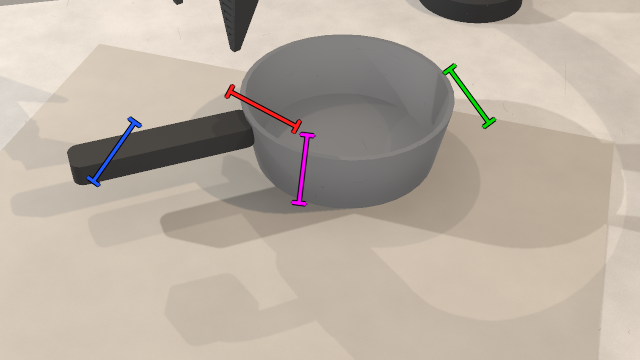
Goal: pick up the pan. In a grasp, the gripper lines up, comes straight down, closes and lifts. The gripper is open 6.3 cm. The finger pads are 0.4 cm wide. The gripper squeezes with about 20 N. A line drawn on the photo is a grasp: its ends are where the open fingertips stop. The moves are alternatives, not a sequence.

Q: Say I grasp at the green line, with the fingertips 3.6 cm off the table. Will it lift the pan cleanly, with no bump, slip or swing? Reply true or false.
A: false

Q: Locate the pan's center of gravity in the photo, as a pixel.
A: [334, 130]

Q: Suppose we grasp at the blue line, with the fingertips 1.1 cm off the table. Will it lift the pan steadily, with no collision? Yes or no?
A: No
